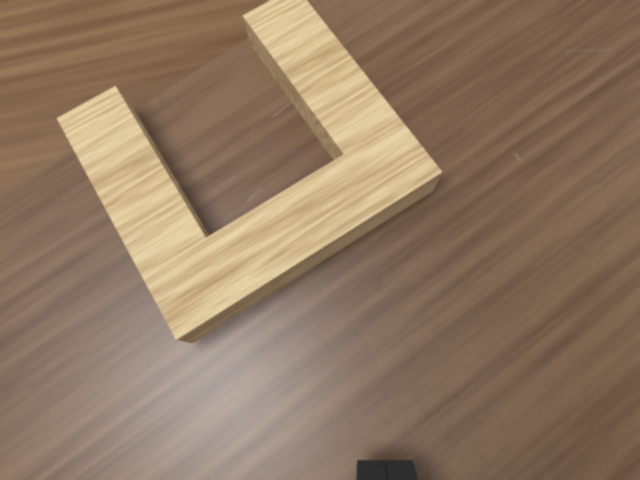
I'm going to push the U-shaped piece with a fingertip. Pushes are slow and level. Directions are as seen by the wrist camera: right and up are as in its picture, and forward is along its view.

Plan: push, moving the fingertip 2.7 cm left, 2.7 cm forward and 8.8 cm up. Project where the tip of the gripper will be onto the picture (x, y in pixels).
(284, 138)

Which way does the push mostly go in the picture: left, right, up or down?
up

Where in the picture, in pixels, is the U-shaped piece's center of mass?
(257, 171)

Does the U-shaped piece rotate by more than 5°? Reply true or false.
true
